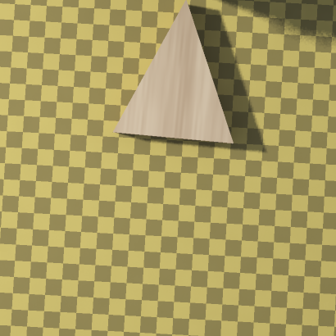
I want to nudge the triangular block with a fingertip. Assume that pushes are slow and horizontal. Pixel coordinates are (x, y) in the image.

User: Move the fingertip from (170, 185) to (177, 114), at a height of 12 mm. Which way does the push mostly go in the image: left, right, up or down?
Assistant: up

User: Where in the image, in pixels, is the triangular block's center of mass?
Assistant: (177, 92)

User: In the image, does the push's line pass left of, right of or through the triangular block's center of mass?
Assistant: Through it

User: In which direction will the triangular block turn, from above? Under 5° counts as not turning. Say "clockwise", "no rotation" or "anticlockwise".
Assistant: no rotation
